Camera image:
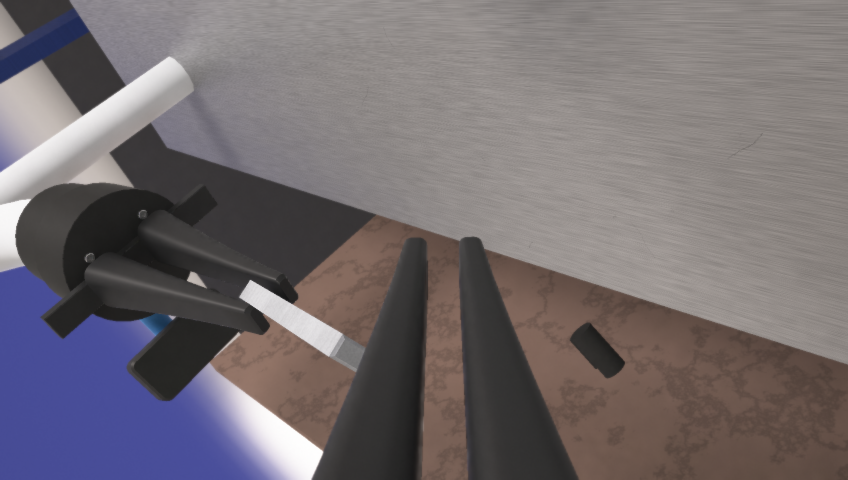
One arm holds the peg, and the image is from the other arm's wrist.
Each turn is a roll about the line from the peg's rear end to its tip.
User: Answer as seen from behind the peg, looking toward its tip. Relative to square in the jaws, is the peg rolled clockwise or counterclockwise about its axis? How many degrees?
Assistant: 19.1 deg clockwise
